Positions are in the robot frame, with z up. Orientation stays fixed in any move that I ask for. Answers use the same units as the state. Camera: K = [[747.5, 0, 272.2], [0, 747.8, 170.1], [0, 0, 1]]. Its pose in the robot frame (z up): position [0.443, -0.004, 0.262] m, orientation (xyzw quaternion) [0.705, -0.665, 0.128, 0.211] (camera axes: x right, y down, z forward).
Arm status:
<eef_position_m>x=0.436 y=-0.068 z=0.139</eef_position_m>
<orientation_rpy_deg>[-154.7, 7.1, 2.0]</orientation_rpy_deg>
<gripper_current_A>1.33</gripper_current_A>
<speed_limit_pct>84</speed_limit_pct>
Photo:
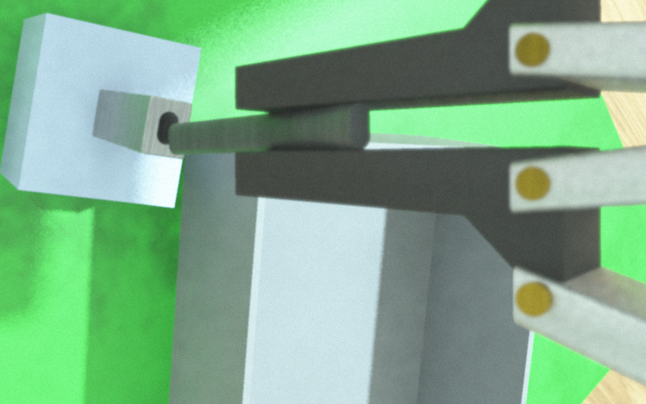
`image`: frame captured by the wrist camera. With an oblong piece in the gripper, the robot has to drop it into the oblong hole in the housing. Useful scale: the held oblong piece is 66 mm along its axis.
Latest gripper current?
1.33 A
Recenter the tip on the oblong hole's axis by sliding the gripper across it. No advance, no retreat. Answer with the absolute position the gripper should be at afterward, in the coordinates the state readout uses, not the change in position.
x=0.438 y=-0.070 z=0.139
